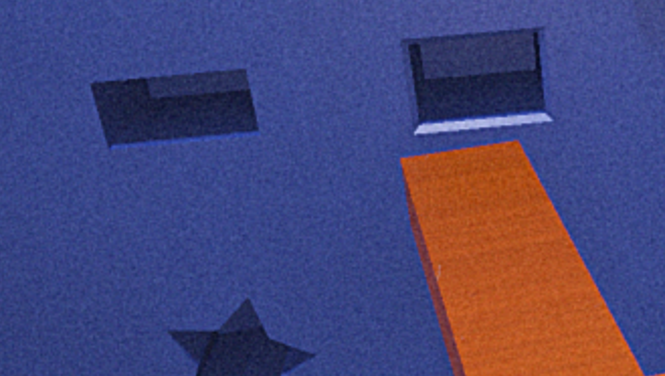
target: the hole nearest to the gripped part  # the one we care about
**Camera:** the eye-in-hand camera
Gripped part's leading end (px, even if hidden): x=463, y=181
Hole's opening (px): x=478, y=81
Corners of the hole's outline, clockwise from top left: x=407, y=46, x=538, y=34, x=545, y=115, x=419, y=127
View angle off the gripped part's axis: 26°
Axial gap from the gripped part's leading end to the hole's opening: 3.1 mm
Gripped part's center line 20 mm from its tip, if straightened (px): x=463, y=237
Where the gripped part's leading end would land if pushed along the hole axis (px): x=463, y=173
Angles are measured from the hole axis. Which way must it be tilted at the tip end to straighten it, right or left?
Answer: right
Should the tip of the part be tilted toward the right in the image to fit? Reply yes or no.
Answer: yes
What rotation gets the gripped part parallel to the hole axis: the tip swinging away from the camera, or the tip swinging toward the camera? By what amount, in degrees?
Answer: Away, 4°
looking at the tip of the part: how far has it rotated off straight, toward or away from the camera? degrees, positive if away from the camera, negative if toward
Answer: -4°
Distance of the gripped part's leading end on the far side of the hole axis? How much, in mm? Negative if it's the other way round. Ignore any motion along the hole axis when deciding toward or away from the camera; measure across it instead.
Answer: +13.4
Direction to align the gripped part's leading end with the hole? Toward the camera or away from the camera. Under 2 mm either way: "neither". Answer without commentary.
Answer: Toward
